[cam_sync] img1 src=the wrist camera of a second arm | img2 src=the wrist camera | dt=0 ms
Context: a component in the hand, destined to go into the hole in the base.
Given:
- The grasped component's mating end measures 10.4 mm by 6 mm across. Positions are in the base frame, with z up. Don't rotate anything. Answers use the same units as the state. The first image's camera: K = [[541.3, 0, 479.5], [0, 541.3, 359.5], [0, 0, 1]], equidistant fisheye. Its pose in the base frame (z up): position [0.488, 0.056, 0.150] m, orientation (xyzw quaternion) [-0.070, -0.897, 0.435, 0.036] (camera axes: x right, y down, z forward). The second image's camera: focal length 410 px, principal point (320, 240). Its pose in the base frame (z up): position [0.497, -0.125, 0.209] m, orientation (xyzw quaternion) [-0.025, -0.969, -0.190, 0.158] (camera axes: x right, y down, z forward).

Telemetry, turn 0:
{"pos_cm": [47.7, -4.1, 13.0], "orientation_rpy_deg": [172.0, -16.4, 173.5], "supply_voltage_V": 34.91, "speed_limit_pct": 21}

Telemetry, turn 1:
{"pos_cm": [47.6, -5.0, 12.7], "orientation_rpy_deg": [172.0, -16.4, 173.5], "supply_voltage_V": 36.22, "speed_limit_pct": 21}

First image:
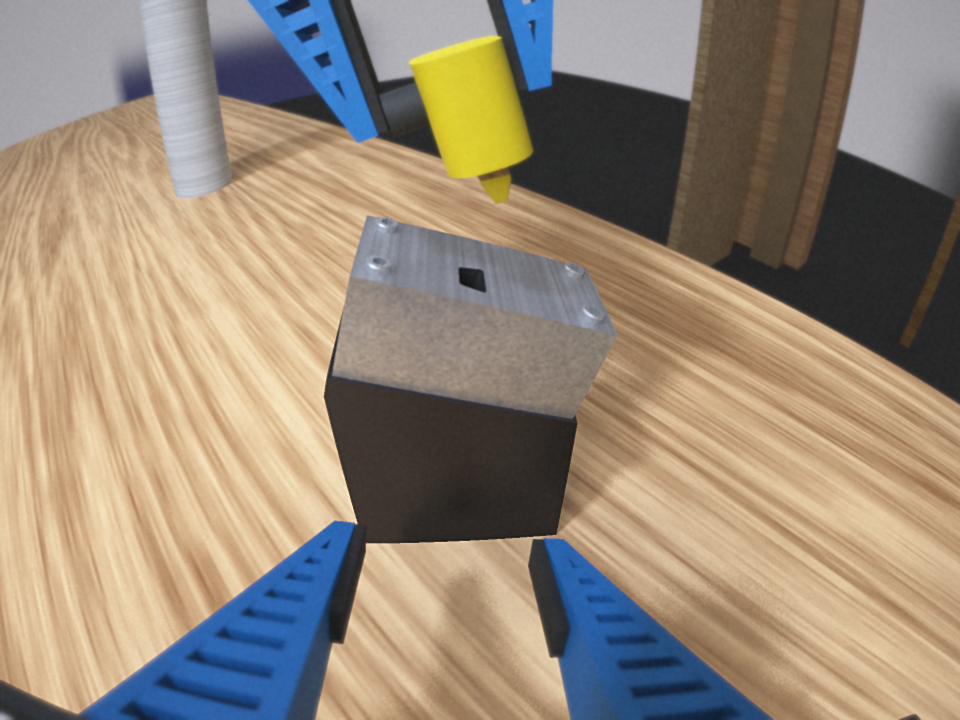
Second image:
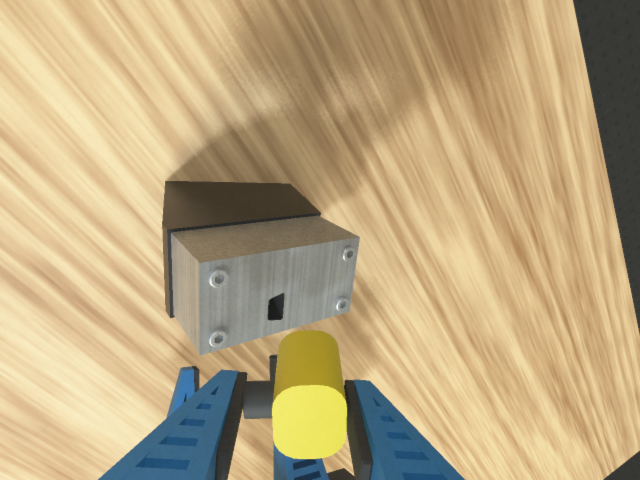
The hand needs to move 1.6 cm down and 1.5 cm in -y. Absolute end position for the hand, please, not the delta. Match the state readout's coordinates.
[47.6, -6.5, 11.1]
